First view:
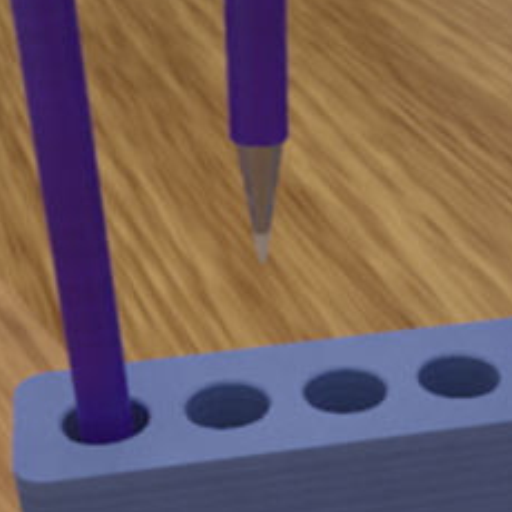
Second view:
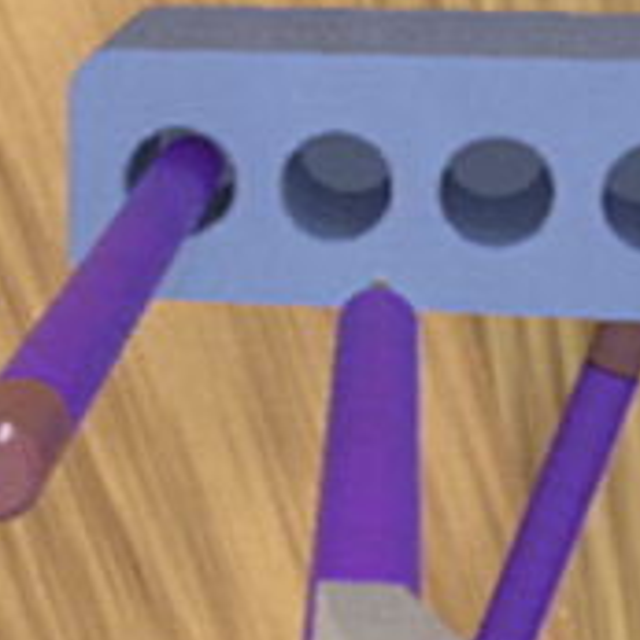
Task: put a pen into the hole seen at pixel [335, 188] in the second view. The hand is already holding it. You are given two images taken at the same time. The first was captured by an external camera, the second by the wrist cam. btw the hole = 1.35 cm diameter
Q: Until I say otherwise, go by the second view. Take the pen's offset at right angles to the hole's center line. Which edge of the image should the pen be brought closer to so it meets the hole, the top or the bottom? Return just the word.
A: top

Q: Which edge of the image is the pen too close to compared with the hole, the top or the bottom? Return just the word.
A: bottom

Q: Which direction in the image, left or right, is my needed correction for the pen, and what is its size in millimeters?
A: Left, 7 mm

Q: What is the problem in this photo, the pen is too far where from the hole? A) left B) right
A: B

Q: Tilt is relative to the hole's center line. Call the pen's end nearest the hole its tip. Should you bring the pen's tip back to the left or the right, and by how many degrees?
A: The right, 2.0°

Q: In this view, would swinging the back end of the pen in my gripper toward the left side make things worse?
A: No
